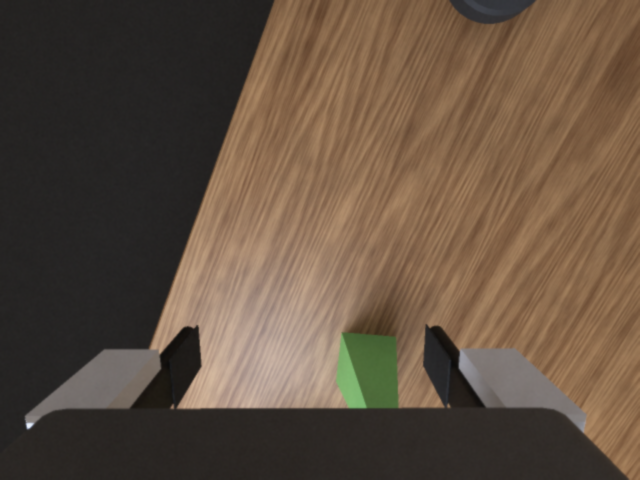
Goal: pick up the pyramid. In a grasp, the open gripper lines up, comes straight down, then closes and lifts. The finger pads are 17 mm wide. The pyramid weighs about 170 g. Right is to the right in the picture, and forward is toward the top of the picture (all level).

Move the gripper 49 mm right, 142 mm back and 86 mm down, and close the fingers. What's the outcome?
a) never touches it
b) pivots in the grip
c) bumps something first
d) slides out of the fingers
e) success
e

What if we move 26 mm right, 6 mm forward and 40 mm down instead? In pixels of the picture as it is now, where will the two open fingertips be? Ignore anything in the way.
(280, 293) and (454, 293)

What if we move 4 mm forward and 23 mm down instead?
(217, 310) and (409, 310)

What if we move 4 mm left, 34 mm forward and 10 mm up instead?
(169, 266) and (425, 265)

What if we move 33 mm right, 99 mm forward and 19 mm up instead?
(272, 44) and (587, 42)

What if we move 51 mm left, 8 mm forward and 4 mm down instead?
(68, 321) and (288, 320)

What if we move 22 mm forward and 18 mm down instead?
(211, 274) and (414, 274)

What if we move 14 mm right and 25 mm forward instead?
(234, 283) and (466, 283)
